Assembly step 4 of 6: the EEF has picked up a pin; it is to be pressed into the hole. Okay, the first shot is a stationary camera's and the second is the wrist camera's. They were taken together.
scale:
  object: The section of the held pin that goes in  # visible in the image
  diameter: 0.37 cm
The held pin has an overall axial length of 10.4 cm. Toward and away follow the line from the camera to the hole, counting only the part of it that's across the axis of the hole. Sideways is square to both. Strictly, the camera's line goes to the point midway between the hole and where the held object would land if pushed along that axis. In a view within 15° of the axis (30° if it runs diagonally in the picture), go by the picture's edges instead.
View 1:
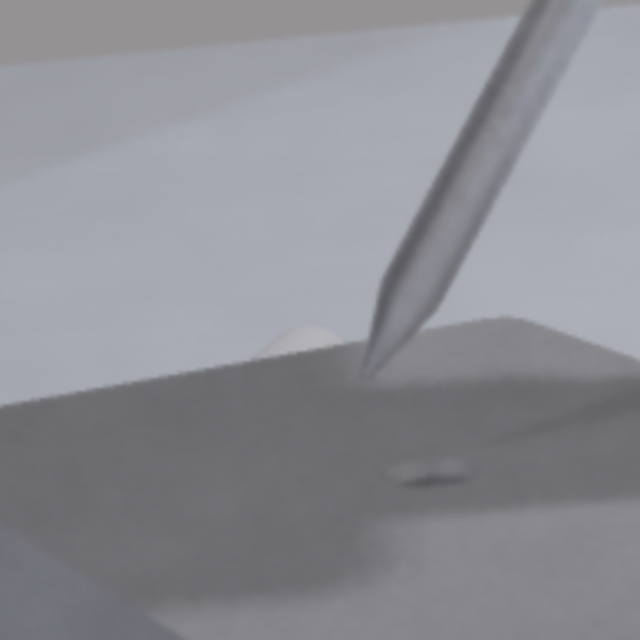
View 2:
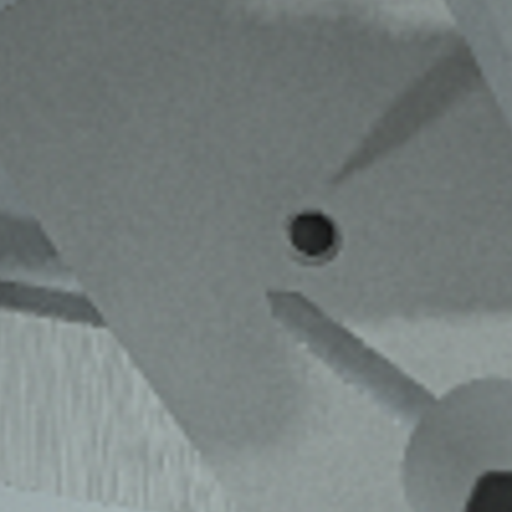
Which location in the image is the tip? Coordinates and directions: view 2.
(268, 292)
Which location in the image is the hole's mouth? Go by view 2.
(311, 236)
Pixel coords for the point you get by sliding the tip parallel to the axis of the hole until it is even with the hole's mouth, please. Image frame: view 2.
(280, 264)
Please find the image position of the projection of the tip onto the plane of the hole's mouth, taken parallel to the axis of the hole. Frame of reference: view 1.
(373, 489)
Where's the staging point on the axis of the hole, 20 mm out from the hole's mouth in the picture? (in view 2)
(276, 325)
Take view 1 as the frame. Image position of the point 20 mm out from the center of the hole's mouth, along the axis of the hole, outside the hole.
(406, 138)
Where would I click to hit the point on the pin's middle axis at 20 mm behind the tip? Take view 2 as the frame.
(353, 360)
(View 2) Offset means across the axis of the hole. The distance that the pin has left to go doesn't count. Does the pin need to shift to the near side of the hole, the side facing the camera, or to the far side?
near
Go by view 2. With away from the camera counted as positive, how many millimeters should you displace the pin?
-4 mm
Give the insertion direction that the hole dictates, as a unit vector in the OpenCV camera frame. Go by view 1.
[0.07, 0.96, 0.28]
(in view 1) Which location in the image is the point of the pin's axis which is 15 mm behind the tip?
(485, 152)
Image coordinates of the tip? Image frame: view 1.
(364, 379)
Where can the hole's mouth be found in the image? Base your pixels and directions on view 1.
(434, 472)
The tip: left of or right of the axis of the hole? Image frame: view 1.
left
